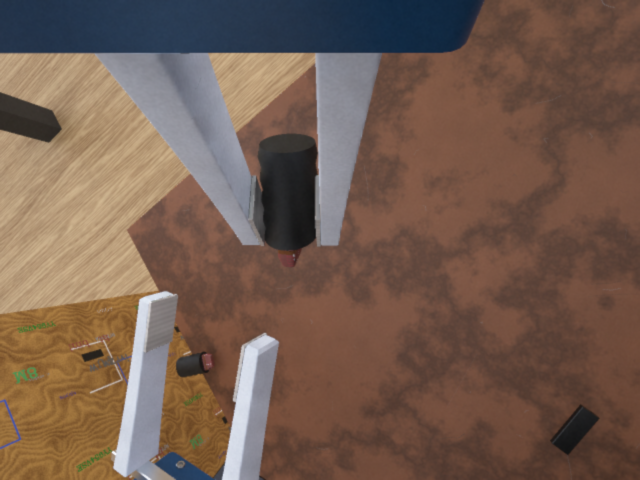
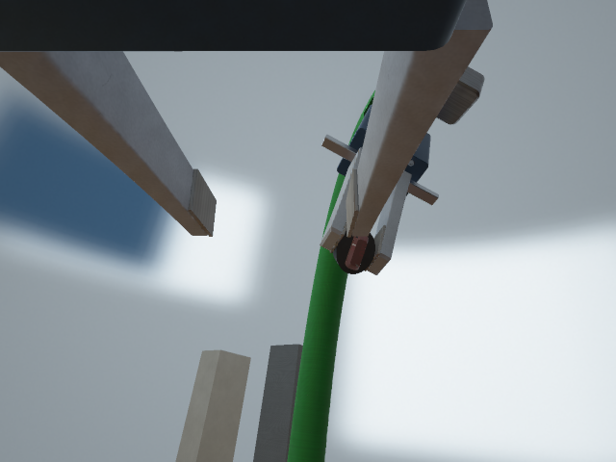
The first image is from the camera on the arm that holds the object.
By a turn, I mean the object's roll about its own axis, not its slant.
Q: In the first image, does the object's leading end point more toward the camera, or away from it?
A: away
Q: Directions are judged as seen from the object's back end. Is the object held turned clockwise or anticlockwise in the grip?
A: clockwise
